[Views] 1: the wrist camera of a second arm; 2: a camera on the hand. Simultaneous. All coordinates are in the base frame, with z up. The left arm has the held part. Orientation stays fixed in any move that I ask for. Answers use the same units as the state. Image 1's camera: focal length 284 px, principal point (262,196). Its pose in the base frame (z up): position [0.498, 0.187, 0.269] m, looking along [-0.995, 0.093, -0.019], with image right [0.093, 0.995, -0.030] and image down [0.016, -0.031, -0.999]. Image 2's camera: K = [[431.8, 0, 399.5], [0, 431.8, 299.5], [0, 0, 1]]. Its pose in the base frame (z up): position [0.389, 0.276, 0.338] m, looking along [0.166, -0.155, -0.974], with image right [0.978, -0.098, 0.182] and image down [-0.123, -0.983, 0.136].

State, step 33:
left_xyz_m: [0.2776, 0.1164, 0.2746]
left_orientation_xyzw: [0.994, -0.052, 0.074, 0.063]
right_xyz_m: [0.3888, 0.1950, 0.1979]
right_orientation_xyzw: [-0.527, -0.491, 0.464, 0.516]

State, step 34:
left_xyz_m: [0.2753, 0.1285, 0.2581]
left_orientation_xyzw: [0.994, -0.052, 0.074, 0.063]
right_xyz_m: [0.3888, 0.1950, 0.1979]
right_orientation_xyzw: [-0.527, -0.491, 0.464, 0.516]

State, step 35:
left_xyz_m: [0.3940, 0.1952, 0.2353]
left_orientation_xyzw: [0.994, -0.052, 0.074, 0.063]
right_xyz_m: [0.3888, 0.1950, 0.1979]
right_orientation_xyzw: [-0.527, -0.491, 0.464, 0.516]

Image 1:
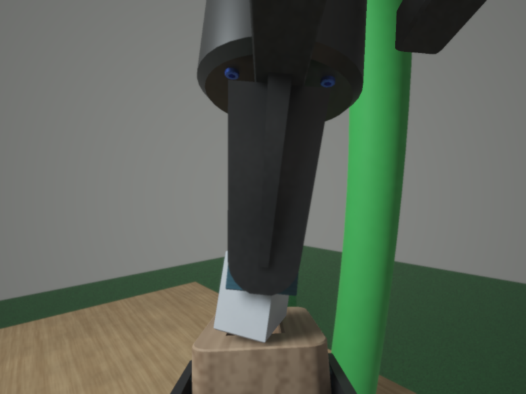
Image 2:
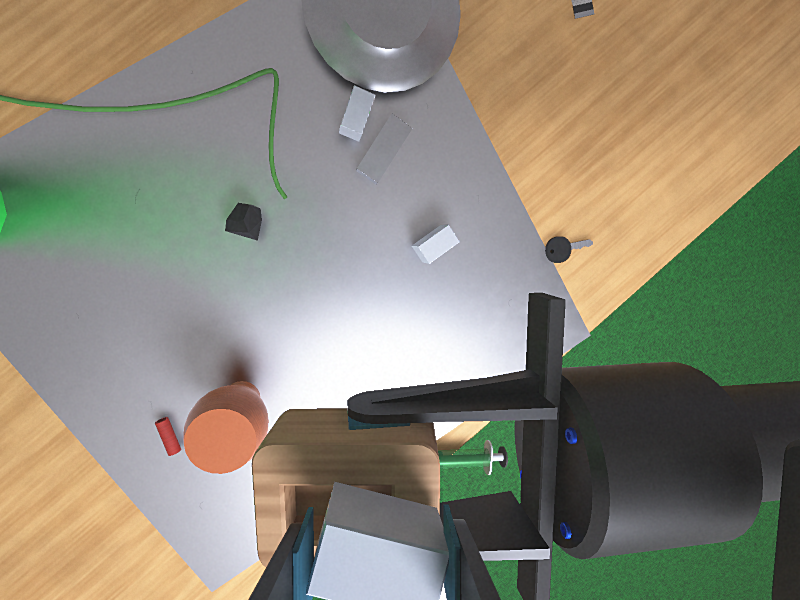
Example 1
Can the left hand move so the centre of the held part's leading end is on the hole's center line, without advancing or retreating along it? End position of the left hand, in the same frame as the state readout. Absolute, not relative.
[0.3820, 0.1968, 0.2329]

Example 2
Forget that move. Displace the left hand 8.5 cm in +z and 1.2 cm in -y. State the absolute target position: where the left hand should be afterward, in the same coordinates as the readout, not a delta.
[0.3940, 0.1832, 0.3203]
